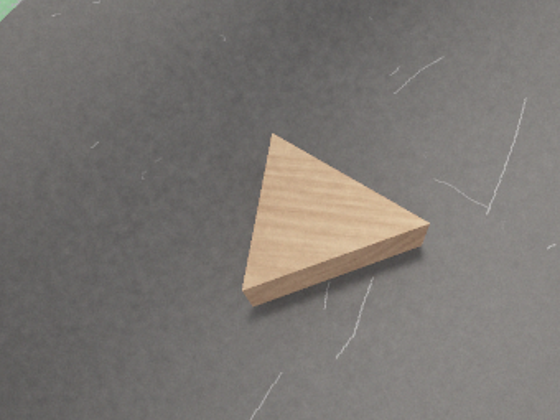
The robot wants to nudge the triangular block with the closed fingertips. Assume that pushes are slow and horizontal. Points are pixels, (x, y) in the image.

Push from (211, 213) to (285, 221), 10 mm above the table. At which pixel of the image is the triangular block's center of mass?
(316, 224)

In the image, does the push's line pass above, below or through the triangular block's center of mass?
Through it

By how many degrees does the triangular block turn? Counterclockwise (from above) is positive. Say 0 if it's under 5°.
0
